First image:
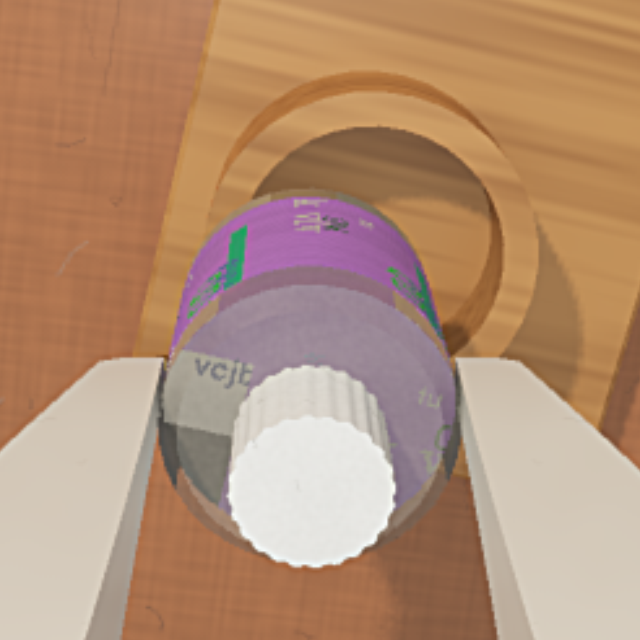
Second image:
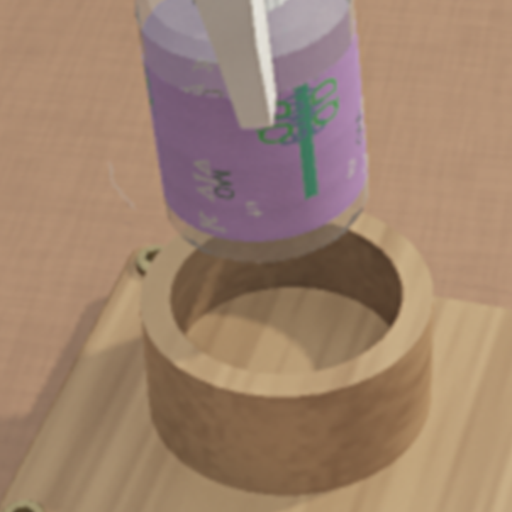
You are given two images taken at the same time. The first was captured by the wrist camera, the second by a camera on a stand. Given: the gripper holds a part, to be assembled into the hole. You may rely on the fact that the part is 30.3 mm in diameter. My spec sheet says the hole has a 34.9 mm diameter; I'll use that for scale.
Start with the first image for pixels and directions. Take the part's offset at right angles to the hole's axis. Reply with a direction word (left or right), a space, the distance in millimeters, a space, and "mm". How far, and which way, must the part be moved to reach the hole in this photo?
right 8.5 mm

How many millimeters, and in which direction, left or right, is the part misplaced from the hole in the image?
8.5 mm, left

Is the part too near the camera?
No

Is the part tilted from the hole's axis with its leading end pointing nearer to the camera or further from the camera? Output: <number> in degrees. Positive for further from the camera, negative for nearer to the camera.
-3

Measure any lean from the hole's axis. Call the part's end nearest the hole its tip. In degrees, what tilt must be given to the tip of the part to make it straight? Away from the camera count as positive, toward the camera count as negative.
+3°

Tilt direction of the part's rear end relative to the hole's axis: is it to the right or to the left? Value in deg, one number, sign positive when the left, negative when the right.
0
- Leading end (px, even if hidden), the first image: x=306, y=301
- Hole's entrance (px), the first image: x=370, y=257
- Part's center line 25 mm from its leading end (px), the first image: x=308, y=379
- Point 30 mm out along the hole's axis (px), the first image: x=381, y=325
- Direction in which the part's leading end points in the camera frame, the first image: [-0.01, -0.27, 0.96]
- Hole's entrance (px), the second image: x=286, y=293
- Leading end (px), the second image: x=267, y=203
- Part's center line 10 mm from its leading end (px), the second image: x=261, y=151
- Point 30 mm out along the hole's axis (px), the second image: x=280, y=134
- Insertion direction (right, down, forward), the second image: [0.03, 0.76, 0.65]
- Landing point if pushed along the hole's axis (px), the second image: x=270, y=256
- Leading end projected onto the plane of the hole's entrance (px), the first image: x=306, y=279
